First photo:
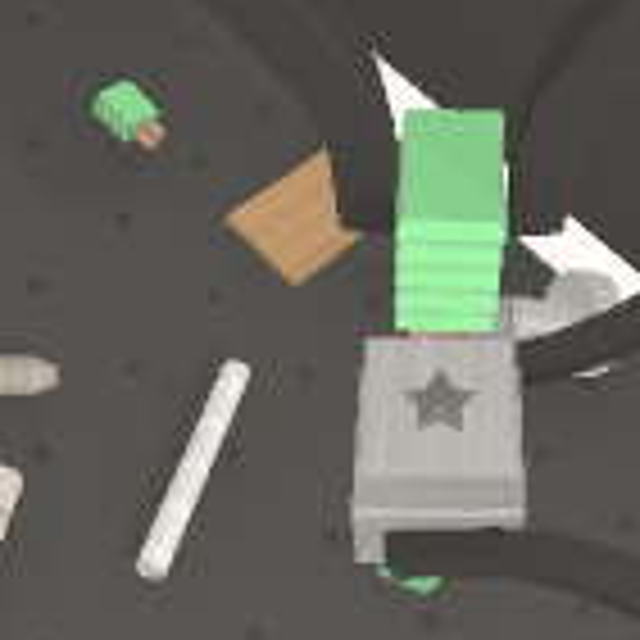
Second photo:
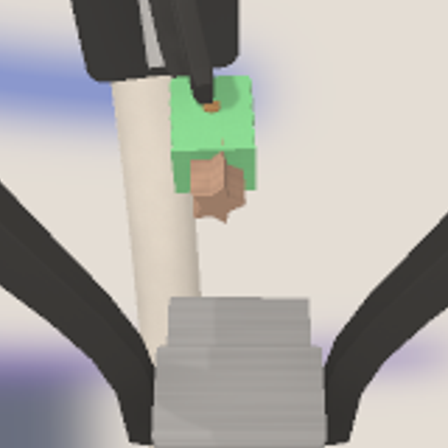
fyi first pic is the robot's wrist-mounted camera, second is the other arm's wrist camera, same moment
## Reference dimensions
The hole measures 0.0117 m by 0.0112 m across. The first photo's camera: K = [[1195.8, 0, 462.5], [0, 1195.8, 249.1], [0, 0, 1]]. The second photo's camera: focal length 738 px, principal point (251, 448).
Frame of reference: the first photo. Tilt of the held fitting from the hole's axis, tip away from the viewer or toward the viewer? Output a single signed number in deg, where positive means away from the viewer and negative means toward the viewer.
+3
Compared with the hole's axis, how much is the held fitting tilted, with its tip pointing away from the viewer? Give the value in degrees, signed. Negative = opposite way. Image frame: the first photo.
+3
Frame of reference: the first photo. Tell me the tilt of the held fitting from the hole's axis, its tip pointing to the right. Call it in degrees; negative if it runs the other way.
-2
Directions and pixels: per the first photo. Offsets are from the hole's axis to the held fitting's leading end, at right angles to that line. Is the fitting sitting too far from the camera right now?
No
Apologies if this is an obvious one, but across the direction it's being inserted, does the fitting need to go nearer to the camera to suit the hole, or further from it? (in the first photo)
further
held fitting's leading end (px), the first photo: (443, 311)
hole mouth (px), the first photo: (439, 402)
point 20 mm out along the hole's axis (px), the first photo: (440, 326)
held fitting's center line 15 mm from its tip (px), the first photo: (447, 242)
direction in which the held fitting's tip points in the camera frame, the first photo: [-0.05, 0.59, 0.81]
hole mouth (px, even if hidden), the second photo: (239, 333)
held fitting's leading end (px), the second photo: (216, 206)
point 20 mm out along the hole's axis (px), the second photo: (239, 247)
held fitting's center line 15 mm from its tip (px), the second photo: (213, 149)
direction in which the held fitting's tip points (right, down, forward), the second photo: [0.06, 0.92, -0.38]
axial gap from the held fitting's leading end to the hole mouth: 30.0 mm
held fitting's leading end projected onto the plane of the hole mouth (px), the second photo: (214, 332)
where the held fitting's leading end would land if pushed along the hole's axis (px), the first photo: (441, 429)
